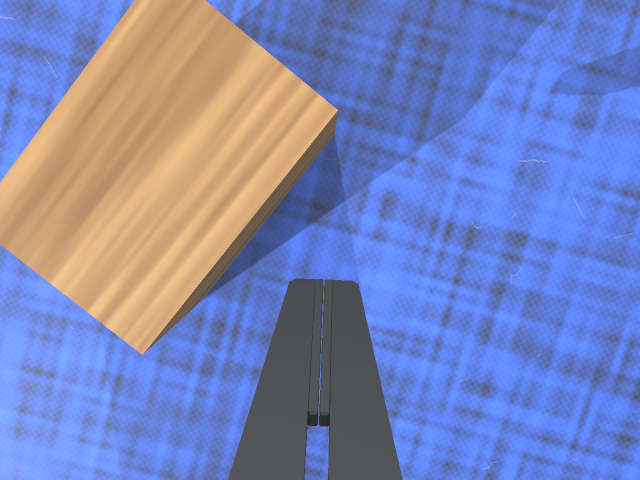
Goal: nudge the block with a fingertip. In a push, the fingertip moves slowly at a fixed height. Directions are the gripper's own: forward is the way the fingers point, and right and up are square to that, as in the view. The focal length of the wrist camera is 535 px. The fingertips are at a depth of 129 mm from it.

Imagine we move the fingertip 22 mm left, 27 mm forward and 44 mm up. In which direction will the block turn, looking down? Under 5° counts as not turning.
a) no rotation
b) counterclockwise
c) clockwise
b
